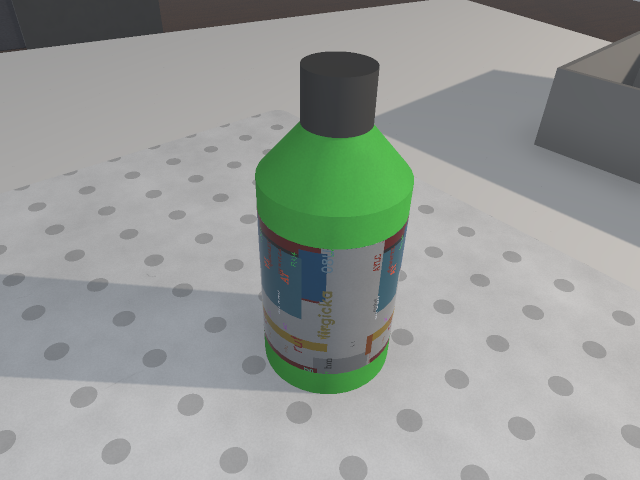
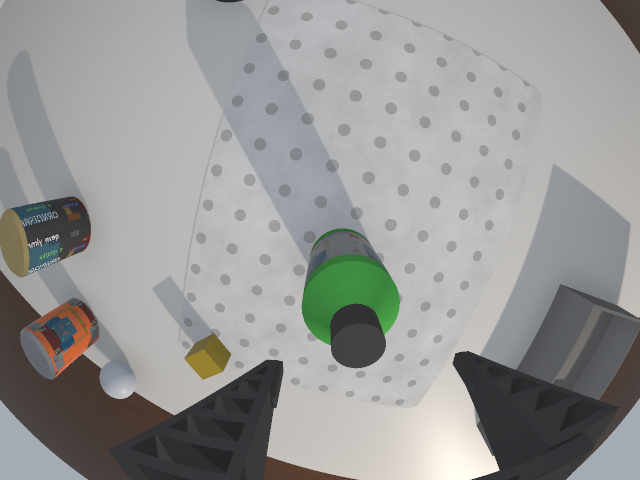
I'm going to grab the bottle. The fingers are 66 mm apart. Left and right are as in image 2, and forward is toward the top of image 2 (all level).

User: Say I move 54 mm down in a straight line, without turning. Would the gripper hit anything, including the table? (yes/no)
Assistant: no
